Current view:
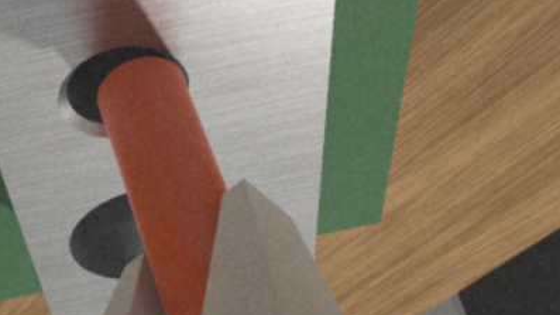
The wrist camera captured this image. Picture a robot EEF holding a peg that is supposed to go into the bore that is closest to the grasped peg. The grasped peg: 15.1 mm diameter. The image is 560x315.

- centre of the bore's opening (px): (124, 94)
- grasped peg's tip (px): (141, 92)
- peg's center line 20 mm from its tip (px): (172, 179)
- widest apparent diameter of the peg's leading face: 90 px
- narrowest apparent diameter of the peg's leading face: 64 px
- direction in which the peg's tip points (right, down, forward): [-0.26, -0.81, 0.53]
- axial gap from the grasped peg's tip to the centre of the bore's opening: 2.1 mm
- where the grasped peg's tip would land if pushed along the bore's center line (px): (138, 82)
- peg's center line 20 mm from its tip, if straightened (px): (163, 187)
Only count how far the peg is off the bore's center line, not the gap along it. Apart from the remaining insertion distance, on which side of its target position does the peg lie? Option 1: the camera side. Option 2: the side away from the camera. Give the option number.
1
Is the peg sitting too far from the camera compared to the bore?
No
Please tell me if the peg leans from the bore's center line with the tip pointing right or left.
left
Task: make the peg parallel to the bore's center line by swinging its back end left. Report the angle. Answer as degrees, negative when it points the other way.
5
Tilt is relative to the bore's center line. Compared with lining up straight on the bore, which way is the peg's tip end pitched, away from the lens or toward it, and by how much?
Away from the lens, 4°
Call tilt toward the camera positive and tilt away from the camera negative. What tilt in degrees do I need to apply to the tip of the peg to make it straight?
+4°
